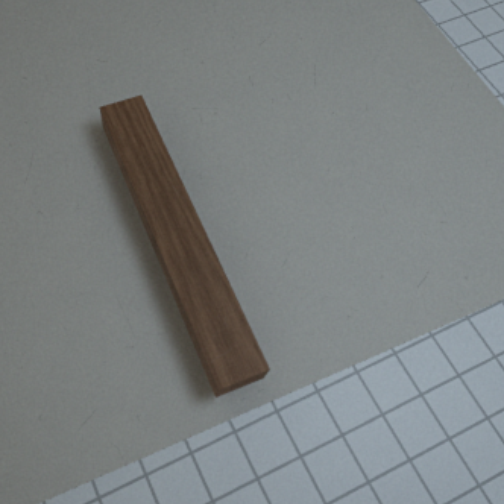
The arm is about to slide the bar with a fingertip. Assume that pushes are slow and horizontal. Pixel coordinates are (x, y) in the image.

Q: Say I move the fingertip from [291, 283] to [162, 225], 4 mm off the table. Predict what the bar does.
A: It slides along with almost no turn.
